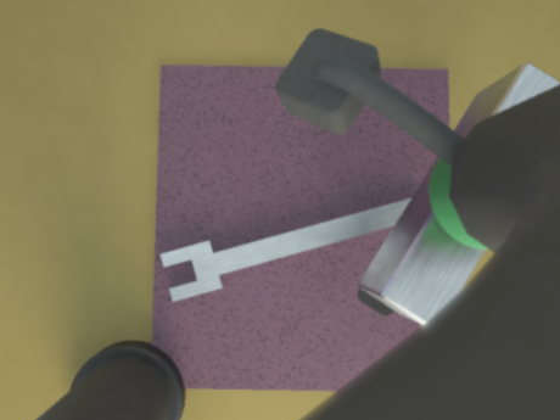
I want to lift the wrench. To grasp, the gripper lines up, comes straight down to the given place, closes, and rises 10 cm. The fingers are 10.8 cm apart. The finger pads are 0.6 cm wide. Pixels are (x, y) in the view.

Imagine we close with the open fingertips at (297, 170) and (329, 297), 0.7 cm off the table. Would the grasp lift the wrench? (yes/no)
yes
